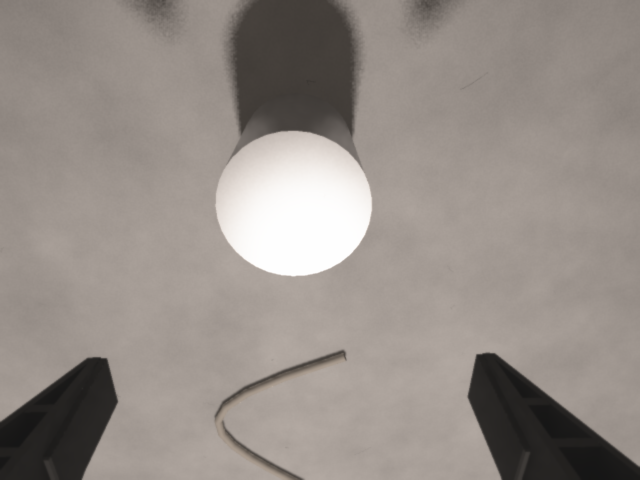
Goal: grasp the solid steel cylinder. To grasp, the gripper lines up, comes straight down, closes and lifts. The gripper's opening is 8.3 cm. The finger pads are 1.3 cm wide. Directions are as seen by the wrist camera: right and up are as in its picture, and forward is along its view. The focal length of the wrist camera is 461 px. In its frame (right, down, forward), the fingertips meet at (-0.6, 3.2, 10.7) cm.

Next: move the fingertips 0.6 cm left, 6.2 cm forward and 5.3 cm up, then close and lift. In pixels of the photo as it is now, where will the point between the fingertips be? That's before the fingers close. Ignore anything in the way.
(286, 184)

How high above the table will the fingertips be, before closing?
4.6 cm

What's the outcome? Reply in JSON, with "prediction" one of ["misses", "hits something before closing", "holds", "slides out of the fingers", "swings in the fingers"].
{"prediction": "holds"}

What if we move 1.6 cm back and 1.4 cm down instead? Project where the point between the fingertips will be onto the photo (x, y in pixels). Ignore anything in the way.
(289, 472)

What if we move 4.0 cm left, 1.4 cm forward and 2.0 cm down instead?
(146, 437)

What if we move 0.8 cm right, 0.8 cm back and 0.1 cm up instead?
(327, 385)

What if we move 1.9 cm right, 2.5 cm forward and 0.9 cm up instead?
(365, 320)

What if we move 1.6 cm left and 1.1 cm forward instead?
(234, 364)

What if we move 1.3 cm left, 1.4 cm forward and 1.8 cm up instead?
(248, 293)

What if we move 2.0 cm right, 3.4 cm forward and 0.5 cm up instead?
(367, 327)
